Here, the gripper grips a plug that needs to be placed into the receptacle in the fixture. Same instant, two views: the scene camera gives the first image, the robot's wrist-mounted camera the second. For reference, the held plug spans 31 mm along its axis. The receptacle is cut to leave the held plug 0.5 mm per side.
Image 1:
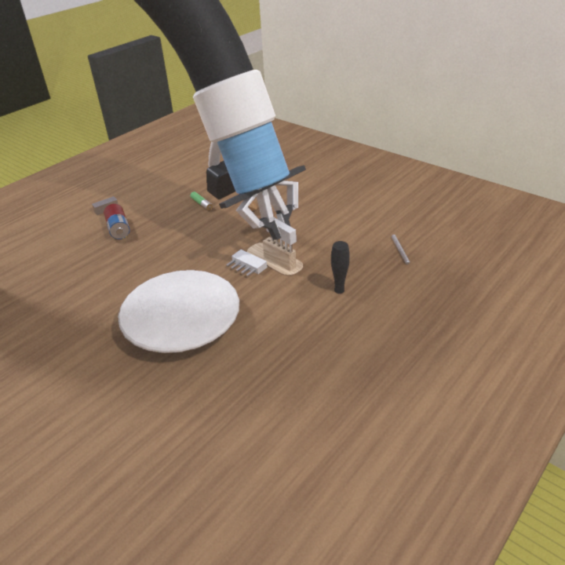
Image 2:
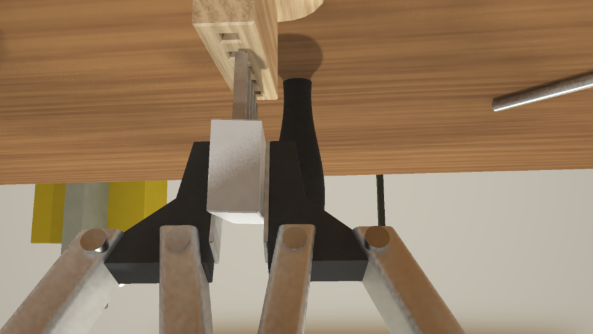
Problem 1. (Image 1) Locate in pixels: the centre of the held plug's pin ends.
[282, 246]
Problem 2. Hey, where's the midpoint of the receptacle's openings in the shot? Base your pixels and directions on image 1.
[278, 245]
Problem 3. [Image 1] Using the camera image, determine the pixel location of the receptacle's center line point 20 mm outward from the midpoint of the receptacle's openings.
[278, 231]
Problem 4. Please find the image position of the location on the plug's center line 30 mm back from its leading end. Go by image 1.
[280, 224]
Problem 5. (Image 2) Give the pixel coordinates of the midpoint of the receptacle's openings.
[243, 70]
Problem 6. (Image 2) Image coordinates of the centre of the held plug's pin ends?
[248, 83]
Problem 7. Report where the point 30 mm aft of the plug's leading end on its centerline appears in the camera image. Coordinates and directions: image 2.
[243, 216]
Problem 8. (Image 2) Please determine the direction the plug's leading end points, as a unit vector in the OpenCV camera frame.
[0.02, -0.99, 0.17]
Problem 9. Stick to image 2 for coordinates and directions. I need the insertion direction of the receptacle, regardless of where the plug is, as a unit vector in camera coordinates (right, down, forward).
[-0.01, -0.99, 0.17]
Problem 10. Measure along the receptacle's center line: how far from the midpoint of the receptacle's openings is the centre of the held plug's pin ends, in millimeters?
1 mm
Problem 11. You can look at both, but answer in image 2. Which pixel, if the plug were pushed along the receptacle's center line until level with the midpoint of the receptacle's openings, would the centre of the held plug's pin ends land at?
[248, 78]
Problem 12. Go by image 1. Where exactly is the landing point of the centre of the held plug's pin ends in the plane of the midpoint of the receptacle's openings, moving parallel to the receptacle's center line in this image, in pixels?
[282, 246]
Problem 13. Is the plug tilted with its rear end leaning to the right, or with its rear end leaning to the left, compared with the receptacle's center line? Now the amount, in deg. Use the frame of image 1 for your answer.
Left, 1°
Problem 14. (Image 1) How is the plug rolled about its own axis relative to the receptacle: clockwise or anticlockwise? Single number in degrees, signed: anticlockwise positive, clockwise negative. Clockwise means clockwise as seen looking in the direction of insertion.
-4
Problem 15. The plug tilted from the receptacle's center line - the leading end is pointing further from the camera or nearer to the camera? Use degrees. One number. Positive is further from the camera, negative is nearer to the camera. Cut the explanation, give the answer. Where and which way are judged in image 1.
1
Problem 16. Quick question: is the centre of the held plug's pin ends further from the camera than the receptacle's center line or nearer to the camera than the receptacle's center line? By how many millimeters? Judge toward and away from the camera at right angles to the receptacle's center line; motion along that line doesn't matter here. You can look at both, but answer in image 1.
Nearer, 3 mm
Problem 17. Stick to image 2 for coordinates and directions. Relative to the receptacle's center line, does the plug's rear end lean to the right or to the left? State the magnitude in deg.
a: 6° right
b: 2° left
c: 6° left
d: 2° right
b
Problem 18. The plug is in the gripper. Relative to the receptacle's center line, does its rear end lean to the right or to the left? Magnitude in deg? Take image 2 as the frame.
Left, 2°
